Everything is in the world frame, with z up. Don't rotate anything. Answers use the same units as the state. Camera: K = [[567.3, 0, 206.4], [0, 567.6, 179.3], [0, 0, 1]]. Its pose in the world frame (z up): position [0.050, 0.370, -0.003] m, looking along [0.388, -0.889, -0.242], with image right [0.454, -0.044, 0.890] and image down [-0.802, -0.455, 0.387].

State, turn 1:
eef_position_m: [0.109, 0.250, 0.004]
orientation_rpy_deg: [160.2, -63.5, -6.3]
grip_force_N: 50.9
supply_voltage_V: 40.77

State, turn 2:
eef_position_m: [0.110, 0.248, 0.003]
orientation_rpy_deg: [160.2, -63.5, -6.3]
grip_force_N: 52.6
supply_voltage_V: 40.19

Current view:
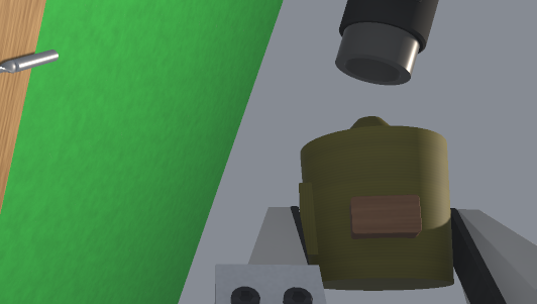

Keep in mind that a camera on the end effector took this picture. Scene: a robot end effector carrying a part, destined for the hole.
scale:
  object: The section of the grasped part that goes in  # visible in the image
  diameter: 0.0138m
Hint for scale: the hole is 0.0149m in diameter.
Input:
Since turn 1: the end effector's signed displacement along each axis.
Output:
[0.001, -0.002, -0.001]

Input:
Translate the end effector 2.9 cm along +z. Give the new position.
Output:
[0.110, 0.248, 0.032]

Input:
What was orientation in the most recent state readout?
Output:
[160.2, -63.5, -6.3]

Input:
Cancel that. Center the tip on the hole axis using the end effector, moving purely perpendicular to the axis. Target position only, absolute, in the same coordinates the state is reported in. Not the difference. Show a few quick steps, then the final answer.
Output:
Now at [0.110, 0.248, 0.003]
Move by [0.004, -0.012, -0.003]
x: 0.110 + 0.004 = 0.114
y: 0.248 - 0.012 = 0.236
z: 0.003 - 0.003 = 0.000
Answer: [0.114, 0.236, 0.000]
